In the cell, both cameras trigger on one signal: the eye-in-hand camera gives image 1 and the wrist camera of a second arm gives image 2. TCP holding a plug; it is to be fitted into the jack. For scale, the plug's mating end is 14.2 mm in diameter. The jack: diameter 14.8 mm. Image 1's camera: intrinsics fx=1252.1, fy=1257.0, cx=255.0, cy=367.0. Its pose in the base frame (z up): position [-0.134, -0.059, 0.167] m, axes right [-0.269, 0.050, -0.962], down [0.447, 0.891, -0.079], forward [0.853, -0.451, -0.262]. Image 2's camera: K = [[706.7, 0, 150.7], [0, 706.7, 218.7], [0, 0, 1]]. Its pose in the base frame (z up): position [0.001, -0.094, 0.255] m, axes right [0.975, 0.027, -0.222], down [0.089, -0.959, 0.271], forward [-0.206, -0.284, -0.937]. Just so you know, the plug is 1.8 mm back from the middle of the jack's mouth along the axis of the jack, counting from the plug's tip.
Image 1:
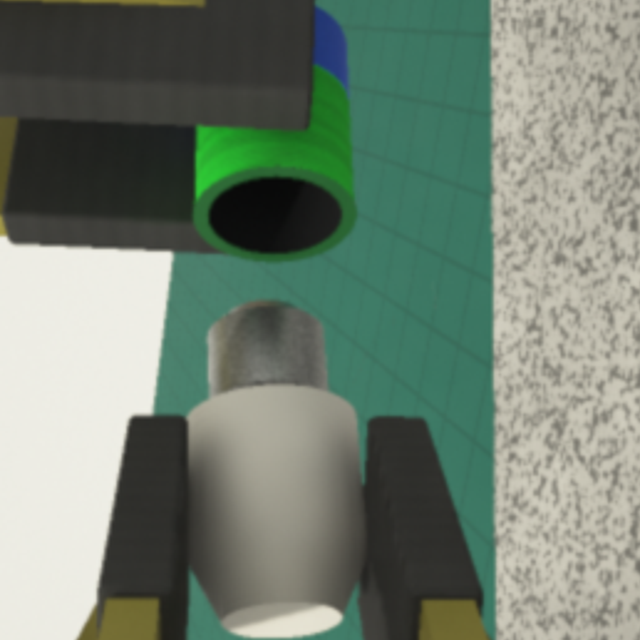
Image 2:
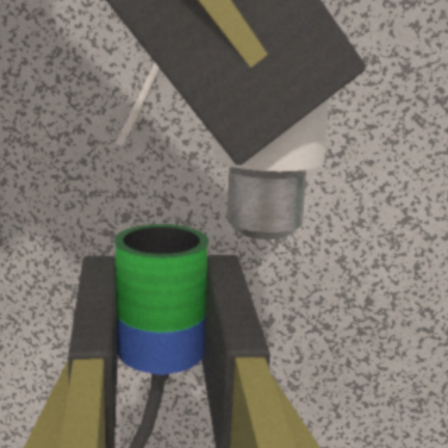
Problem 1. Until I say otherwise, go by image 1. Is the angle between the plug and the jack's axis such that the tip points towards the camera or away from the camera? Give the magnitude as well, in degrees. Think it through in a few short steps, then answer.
Tip at x=264, y=320
30 mm back along its center line: x=278, y=554
If it were straight, that would be at x=266, y=553
The difference has a component of 0.7 px away from the camera
At about 3.1 px/mm, that's 0.7 / 3.1 = 0.2 mm
Its tail end leans asin(0.2 / 30) = 0° that way
So: 0 degrees

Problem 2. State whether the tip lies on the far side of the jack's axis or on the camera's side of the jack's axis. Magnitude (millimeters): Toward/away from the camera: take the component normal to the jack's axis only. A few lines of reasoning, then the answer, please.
Image 1: tip at x=264, y=320, jack at x=275, y=216
Image 2: tip at x=263, y=231, jack at x=161, y=239
Let g be the gap along the axis, d the offset away from image 1's camera, and s the offset to the right in image 1
s ≈ -1.3 mm
In image 1 it looks 12.6 mm out along the axis: 0.82 g + 0.58 d = 12.6
In image 2 it looks 19.4 mm across the axis (right is positive): 1.0 d - 0.08 s = 19.4
Solving: g = 1.7 mm, d = 19.3 mm
So: far side, 19.3 mm

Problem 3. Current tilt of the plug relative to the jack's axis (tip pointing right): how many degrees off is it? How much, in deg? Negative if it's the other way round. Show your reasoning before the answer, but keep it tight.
Tip at x=264, y=320
30 mm back along its center line: x=278, y=554
If it were straight, that would be at x=266, y=553
The difference has a component of 11.6 px right
At about 8.97 px/mm, that's 11.6 / 8.97 = 1.3 mm
Its tail end leans asin(1.3 / 30) = 2° that way, so its tip points left
So: -2

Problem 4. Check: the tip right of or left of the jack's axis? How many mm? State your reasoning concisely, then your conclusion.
Tip at x=264, y=320, jack at x=275, y=216
Gap along the axis ≈ 1.8 mm
Pushed straight in, it lands at x=264, y=308
Its miss has a component of 11.0 px left
Scale that way ≈ 8.57 px/mm
Offset = 11.0 / 8.57 = 1.3 mm
So: left, 1.3 mm
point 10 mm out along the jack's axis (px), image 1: x=275, y=294
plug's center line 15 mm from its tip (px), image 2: x=268, y=153
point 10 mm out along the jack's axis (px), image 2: x=161, y=189
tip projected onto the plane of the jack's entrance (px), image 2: x=263, y=240

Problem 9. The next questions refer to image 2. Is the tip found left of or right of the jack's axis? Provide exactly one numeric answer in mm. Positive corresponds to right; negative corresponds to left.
+19.3

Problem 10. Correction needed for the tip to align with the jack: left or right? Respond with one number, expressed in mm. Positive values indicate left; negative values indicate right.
+19.3
